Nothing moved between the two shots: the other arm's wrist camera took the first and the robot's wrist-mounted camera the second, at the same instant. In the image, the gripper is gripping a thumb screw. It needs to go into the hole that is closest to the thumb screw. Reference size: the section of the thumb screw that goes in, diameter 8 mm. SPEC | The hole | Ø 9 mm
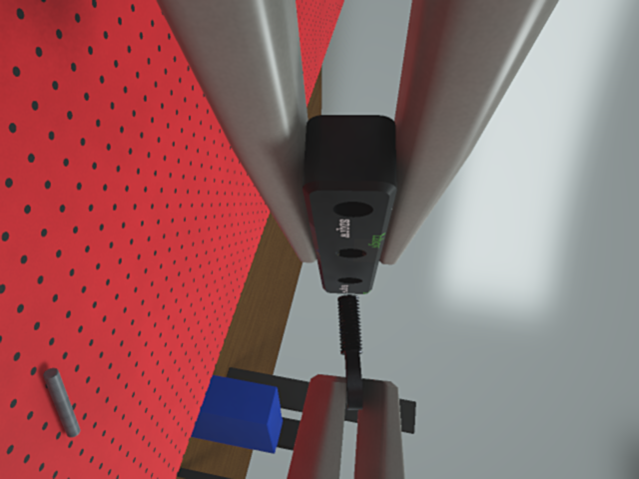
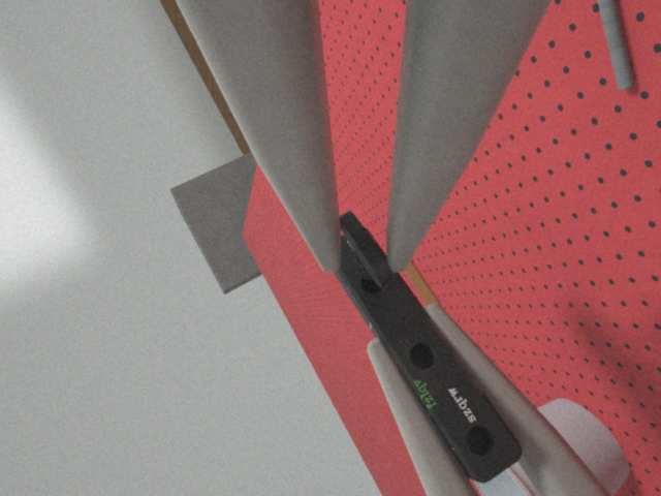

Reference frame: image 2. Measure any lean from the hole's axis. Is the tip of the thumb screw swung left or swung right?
It's swung right.
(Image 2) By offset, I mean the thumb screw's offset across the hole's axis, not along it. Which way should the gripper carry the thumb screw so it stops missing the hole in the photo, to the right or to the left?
It should carry it to the right.
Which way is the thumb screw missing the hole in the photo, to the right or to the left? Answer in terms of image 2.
It's missing it to the left.
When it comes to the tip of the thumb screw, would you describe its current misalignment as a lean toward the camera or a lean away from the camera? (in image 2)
Away
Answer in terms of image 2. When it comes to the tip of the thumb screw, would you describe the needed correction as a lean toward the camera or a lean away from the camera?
Toward
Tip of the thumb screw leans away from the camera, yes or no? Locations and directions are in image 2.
Yes
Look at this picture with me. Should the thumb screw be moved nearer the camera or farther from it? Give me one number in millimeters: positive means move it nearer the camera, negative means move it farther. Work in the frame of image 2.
+3.2 mm
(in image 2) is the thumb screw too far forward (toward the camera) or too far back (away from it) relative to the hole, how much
too far back, 3.2 mm
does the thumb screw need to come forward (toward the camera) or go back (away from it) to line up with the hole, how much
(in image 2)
forward, 3.2 mm
